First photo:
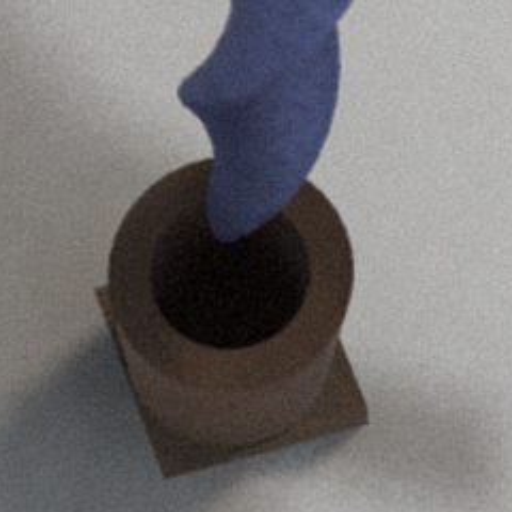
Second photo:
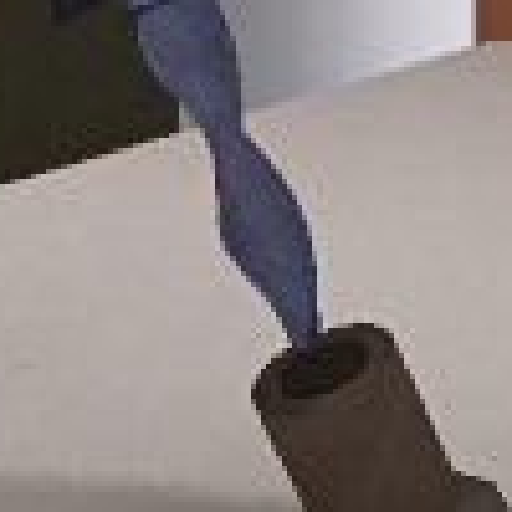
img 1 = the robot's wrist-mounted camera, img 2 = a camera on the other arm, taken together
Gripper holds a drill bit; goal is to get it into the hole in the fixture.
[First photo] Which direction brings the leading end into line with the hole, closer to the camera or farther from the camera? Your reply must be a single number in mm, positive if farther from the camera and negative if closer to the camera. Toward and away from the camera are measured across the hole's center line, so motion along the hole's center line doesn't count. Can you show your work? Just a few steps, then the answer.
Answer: The first photo: leading end at (242, 177), hole at (229, 272)
The second photo: leading end at (303, 327), hole at (322, 369)
Let g be the gap along the axis, d the offset away from the first photo's camera, and s the offset to the right in the first photo
s ≈ 0.8 mm
In the first photo it looks 7.9 mm out along the axis: 0.3 g + 0.95 d - 0.01 s = 7.9
In the second photo it looks 6.3 mm out along the axis: 0.88 g + 0.47 d + 0.05 s = 6.3
Solving: g = 3.2 mm, d = 7.3 mm
=> -7.3
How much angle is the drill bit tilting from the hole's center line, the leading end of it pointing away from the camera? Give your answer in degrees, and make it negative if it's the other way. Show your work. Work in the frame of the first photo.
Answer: Leading end at (242, 177)
20 mm back along its center line: (260, 73)
If it were straight, that would be at (247, 73)
The difference has a component of 0.4 px closer to the camera
At about 13.46 px/mm, that's 0.4 / 13.46 = 0.0 mm
Its rear end leans asin(0.0 / 20) = 0° that way
=> 0
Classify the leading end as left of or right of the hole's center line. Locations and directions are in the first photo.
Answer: right
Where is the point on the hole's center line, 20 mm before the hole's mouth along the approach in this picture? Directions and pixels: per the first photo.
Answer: (231, 188)
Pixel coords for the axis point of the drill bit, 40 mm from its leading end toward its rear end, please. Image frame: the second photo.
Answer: (198, 71)
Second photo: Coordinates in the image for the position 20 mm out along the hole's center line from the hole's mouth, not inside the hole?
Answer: (265, 246)
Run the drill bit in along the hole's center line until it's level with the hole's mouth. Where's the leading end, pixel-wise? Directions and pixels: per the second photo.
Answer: (312, 346)
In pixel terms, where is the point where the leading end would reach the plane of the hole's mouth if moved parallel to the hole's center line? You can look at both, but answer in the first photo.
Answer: (241, 191)
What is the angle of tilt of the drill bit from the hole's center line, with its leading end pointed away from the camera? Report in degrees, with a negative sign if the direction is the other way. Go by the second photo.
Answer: 0
